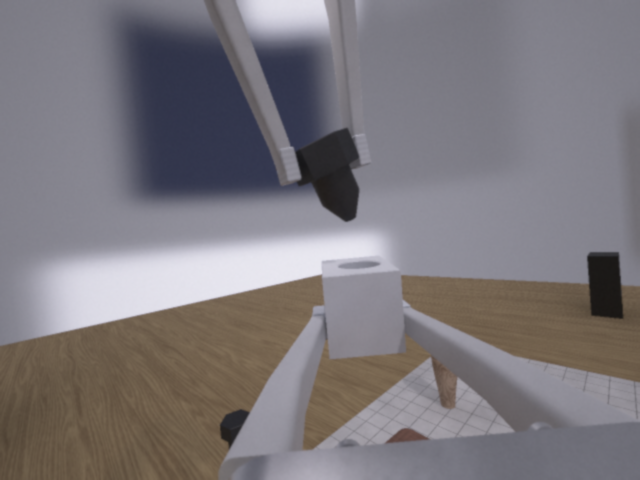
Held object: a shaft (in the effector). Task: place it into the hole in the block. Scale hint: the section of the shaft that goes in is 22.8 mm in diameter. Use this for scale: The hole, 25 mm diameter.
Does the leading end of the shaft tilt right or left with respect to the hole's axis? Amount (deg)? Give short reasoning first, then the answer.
Leading end at (350, 219)
30 mm back along its center line: (328, 170)
If it were straight, that would be at (346, 165)
The difference has a component of 17.7 px left
At about 1.81 px/mm, that's 17.7 / 1.81 = 9.8 mm
Its tail end leans asin(9.8 / 30) = 19° that way, so its leading end points right
Final answer: 19° right

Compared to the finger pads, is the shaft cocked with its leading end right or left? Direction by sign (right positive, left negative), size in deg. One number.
13

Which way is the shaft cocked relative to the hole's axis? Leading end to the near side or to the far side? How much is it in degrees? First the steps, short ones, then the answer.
If it were straight, the shaft would be seen about 88° from end-on
It's seen about 77° from end-on
Its tail end leans 88 - 77 = 11° to the near side, so its leading end points to the far side
Final answer: 11° to the far side

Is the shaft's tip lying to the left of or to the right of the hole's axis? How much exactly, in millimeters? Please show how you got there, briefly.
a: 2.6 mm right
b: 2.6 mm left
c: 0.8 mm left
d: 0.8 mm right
Leading end at (350, 219), hole at (358, 264)
Gap along the axis ≈ 26.9 mm
Pushed straight in, it lands at (354, 265)
Its miss has a component of 4.4 px left
Scale that way ≈ 1.72 px/mm
Offset = 4.4 / 1.72 = 2.6 mm
Final answer: b
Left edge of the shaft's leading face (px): (345, 221)
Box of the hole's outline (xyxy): [337, 260, 380, 268]
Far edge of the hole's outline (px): (358, 260)
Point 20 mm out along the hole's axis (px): (356, 230)
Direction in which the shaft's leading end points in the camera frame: [0.43, 0.87, 0.24]
